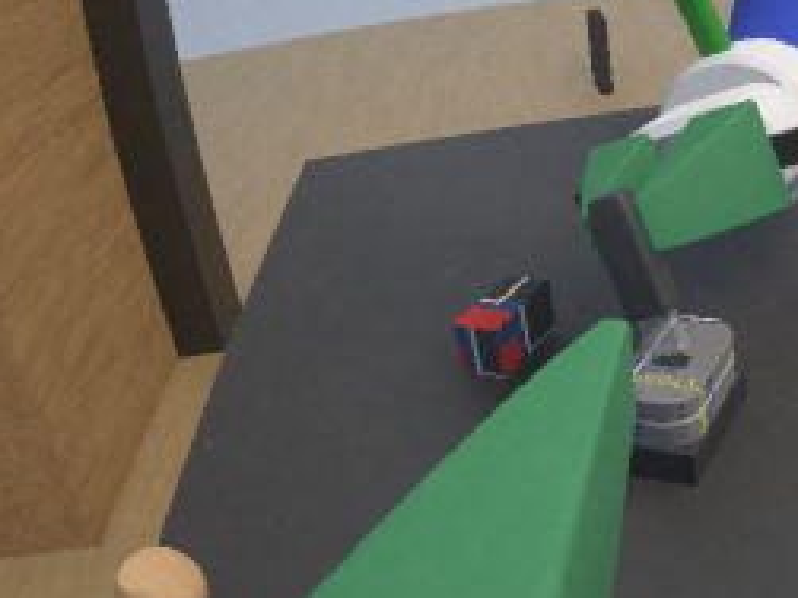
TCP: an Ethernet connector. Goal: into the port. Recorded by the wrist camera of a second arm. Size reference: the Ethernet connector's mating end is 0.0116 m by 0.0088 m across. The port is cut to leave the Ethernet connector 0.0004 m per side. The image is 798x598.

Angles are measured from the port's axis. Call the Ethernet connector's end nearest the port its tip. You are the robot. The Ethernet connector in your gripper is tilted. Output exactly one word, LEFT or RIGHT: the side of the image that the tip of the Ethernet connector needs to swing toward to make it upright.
LEFT

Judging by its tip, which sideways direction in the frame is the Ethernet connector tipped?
Right

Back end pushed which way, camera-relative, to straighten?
Toward the camera.

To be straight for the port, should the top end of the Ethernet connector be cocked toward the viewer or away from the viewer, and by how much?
Toward the viewer, 11.5°

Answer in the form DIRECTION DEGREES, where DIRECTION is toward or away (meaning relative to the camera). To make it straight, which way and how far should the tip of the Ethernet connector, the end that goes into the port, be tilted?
away 11.5
